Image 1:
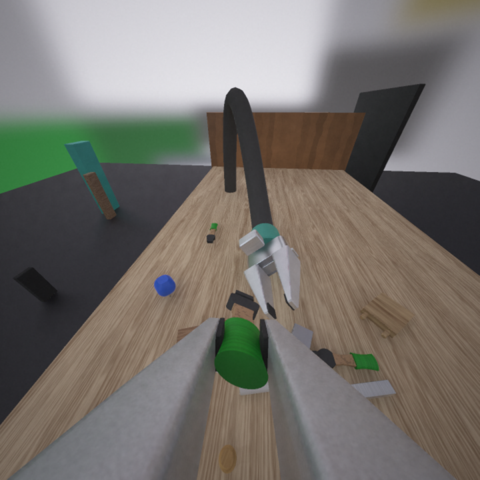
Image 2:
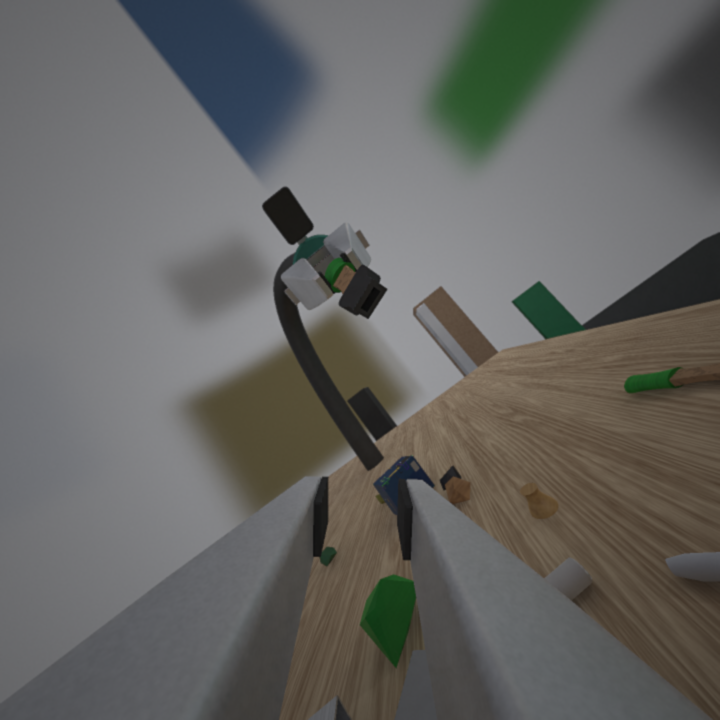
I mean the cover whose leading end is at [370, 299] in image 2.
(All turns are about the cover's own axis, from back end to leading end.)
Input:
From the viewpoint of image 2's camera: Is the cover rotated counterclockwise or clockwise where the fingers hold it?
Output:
counterclockwise
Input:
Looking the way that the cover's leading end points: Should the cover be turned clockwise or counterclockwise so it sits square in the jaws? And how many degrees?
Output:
counterclockwise, 21.1°
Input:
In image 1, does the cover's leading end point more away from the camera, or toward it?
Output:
away
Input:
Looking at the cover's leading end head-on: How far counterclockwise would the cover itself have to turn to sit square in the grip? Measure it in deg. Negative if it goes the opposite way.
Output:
-21.1
